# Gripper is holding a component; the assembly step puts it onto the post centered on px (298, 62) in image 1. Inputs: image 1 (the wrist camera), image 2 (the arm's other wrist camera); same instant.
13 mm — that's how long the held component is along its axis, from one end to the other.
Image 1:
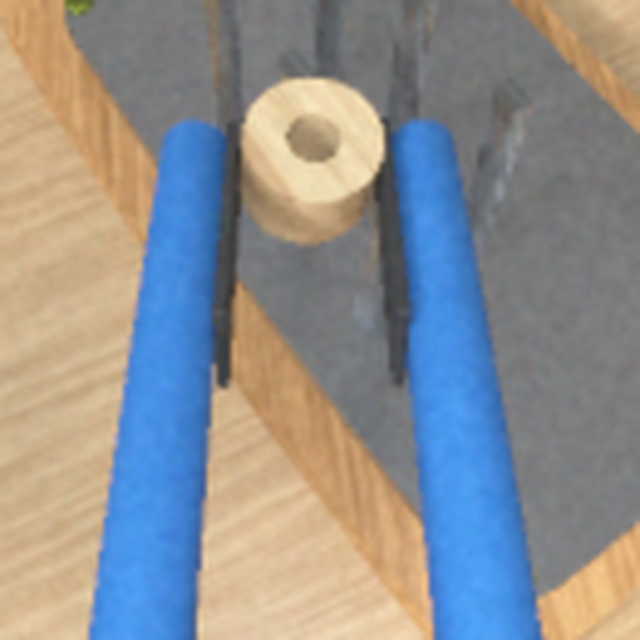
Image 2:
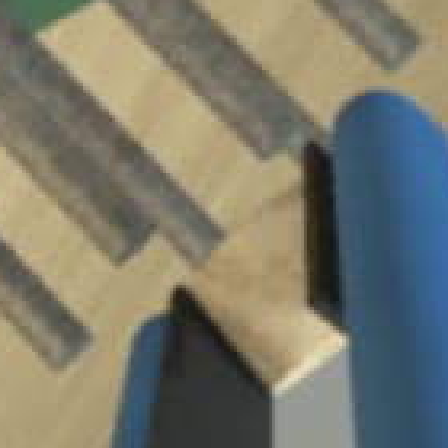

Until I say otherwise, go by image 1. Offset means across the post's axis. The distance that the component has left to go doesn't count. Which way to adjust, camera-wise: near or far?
Far.
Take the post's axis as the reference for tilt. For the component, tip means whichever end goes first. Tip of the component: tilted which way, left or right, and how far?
5° to the left
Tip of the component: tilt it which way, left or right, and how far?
5° to the right
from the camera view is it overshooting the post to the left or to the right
to the right
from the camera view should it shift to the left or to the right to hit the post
to the left
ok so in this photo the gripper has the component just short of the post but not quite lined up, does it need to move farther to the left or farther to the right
farther to the left
